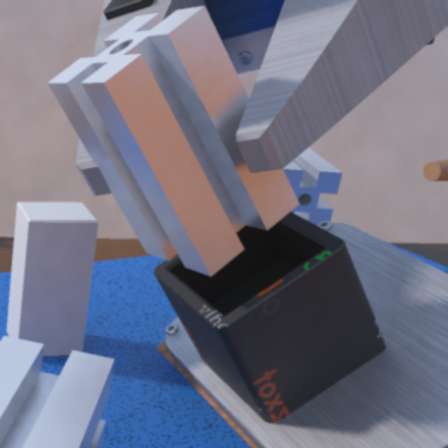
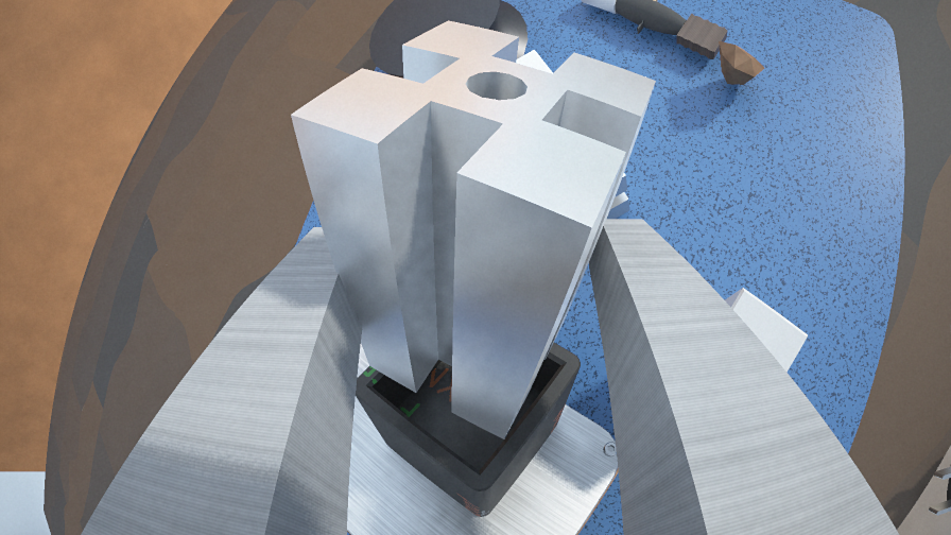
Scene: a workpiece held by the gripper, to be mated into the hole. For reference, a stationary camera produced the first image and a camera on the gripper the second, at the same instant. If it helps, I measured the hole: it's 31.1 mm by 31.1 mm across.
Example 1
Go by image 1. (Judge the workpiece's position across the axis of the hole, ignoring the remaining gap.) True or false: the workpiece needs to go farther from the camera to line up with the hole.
True
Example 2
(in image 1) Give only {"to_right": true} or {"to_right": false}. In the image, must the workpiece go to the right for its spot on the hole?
{"to_right": true}
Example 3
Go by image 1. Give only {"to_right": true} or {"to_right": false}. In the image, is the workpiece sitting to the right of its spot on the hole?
{"to_right": false}
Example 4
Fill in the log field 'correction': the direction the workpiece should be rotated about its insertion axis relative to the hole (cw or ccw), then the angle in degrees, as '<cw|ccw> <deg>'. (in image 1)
cw 10
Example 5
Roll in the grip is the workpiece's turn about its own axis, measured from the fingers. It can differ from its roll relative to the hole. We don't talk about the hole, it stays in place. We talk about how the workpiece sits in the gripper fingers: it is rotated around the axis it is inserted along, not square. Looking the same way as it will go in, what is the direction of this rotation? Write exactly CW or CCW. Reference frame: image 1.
CW
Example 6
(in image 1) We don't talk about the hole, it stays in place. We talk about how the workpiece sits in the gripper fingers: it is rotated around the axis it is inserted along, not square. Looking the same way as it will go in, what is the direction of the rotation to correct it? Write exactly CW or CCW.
CCW
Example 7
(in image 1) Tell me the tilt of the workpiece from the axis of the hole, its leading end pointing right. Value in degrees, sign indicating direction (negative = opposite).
2
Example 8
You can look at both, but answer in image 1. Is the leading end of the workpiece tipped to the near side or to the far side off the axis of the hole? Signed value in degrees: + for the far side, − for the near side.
-6
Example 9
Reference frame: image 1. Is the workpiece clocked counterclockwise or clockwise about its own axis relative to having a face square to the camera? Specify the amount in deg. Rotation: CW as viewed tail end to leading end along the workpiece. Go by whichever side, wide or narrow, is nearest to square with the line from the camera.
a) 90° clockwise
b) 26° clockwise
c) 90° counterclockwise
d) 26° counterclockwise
d
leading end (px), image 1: [218, 229]
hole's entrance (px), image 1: [241, 257]
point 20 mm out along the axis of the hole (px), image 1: [213, 201]
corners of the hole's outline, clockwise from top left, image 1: [167, 267], [257, 206], [325, 245], [223, 314]
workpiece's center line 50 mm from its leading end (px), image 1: [133, 69]
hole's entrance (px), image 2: [466, 376]
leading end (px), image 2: [471, 342]
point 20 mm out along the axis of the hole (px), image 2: [462, 327]
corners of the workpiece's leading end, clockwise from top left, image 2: [445, 264], [564, 319], [503, 439], [369, 365]
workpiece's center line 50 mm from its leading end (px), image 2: [491, 134]
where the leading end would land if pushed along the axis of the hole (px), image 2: [472, 369]
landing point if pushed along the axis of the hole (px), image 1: [234, 261]
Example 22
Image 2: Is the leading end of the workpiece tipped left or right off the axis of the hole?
left
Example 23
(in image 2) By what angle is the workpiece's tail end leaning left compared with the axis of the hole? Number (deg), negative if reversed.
-4
